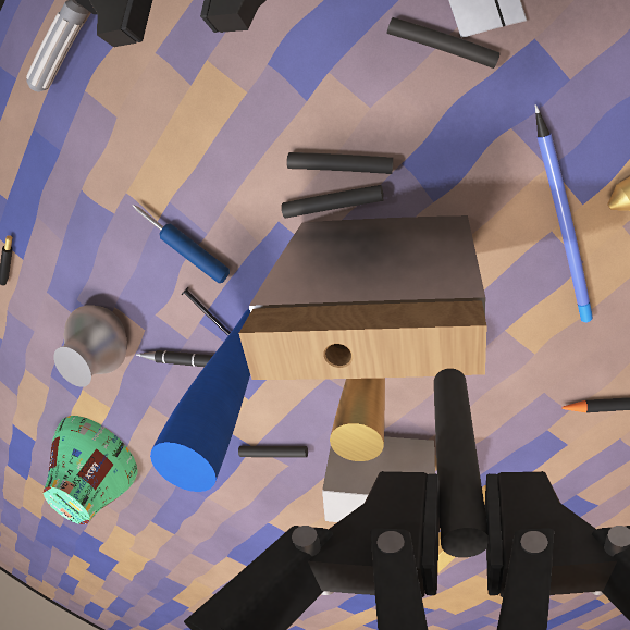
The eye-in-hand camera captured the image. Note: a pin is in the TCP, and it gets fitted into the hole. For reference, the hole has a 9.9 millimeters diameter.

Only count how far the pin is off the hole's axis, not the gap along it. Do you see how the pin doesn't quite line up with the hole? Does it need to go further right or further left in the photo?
It needs to go further left.
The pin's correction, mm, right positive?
-36.0 mm
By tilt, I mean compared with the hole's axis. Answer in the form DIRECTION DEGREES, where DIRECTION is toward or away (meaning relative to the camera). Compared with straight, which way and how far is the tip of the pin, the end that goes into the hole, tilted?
away 6
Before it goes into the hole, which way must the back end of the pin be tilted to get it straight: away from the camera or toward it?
The back end must be tilted 6° away from the camera.
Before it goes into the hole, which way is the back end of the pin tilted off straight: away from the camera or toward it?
The back end is tilted 6° toward the camera.
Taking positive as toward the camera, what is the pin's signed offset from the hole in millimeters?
+24.6 mm
